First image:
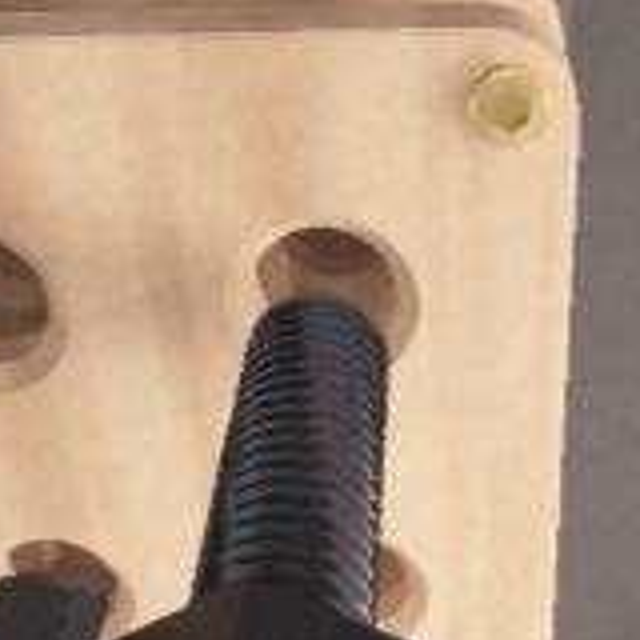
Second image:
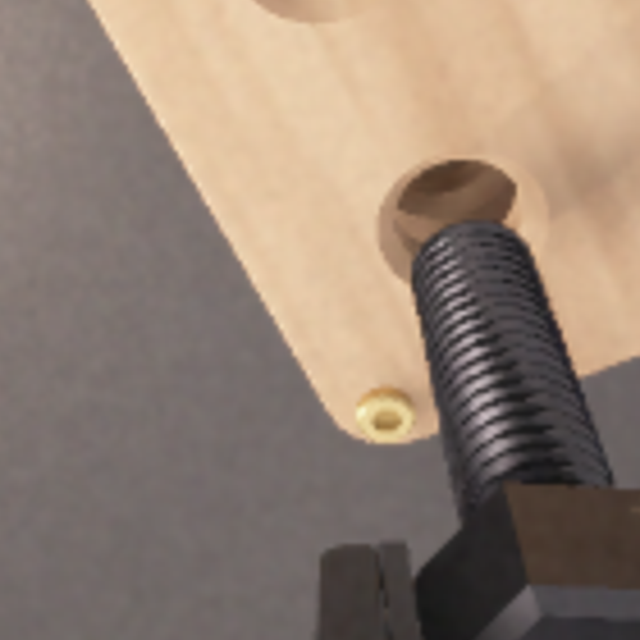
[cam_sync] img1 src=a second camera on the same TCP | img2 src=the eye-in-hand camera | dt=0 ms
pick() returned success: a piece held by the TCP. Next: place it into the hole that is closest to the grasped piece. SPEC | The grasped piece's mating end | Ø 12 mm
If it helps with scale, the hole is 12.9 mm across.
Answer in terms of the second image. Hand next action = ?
It's lined up and straight, so guide it straight in.
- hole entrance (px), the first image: [322, 306]
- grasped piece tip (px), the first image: [319, 353]
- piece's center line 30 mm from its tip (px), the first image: [284, 598]
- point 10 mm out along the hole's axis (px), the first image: [313, 367]
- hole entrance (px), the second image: [462, 226]
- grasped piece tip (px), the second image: [471, 270]
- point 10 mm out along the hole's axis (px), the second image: [478, 282]
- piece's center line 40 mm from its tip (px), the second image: [560, 589]
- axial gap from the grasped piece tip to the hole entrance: 7.8 mm
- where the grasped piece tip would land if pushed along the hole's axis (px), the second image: [459, 227]
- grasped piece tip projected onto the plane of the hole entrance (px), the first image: [325, 306]
